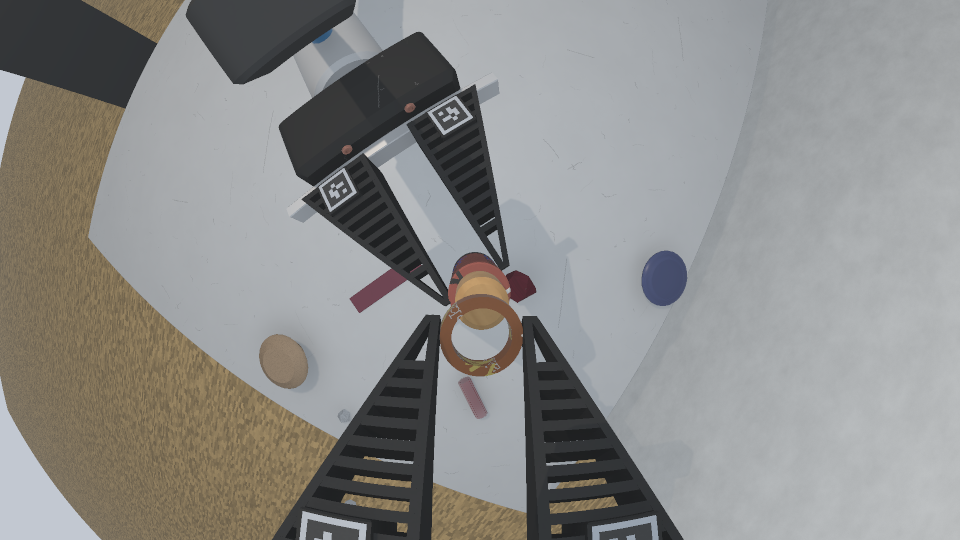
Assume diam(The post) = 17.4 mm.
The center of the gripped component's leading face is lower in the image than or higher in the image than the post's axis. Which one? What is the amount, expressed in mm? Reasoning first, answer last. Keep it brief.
Leading end at (480,333), post at (482,305)
Gap along the axis ≈ 4.8 mm
Pushed straight on, it lands at (479,328)
Its miss has a component of 23.6 px toward the bottom of the picture
Scale that way ≈ 3.06 px/mm
Offset = 23.6 / 3.06 = 7.7 mm
=> 7.7 mm lower

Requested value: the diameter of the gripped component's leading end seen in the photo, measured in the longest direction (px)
80

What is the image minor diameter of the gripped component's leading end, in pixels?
75

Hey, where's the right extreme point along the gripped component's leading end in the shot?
(519,331)

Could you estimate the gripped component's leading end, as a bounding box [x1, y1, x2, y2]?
[439, 293, 519, 370]

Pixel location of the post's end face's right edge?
(503,304)

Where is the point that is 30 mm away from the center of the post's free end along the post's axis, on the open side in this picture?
(488,333)

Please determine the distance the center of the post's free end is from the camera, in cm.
11.0 cm

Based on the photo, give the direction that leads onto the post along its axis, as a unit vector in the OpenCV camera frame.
[-0.07, -0.11, 0.99]
